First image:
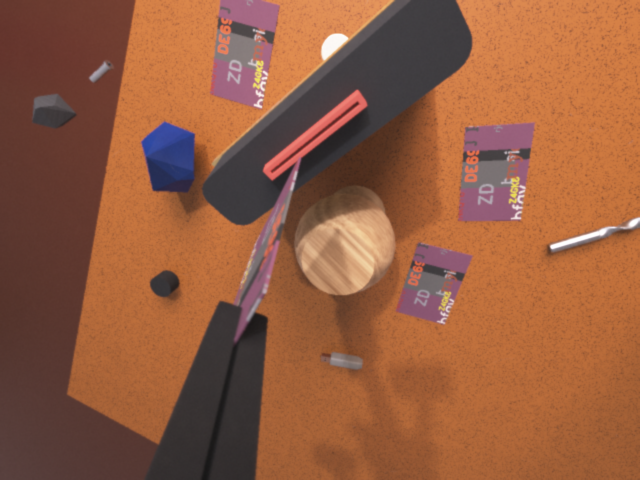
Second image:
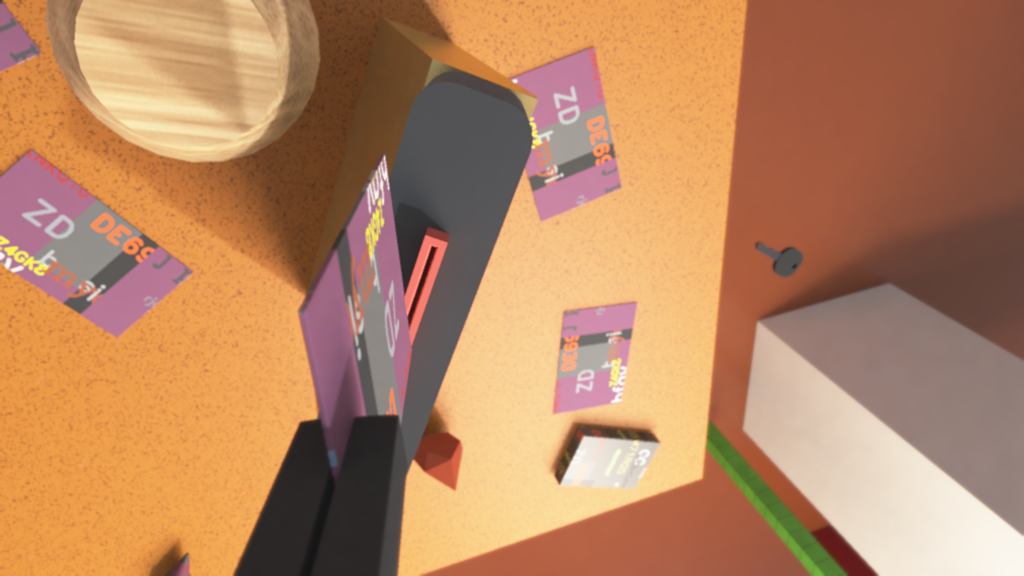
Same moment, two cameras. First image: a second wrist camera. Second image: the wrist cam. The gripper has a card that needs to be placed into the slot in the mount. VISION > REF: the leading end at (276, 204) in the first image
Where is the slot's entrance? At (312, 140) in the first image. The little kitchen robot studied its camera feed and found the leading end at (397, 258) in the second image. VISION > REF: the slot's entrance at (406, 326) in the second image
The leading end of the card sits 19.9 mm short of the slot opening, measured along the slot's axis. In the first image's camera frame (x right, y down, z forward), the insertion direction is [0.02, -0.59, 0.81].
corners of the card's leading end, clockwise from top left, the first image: (298, 159), (299, 160), (257, 243), (255, 242)
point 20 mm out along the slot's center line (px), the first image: (310, 156)
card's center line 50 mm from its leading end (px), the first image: (254, 271)
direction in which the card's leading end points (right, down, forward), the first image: [0.04, -0.56, 0.83]
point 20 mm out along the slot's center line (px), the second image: (397, 359)
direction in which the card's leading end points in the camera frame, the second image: [-0.07, -0.41, 0.91]
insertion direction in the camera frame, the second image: [-0.03, -0.39, 0.92]
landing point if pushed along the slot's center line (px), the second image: (407, 233)
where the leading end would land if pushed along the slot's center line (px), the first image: (280, 185)
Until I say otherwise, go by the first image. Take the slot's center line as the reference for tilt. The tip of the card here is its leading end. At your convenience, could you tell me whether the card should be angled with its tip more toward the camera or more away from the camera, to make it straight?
Toward
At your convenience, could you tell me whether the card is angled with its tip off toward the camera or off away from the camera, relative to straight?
Away
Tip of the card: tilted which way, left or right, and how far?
2° to the right
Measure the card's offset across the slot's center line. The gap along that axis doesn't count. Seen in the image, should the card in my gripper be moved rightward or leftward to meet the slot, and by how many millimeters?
Rightward, 11 mm
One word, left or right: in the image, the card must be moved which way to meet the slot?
right
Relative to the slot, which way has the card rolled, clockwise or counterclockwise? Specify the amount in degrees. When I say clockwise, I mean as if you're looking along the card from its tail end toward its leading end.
counterclockwise, 24°
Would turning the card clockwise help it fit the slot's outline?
Yes.
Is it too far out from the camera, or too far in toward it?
Too far out from the camera, 28 mm.
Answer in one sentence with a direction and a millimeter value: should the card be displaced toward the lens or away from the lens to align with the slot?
It should be displaced 28 mm toward the lens.
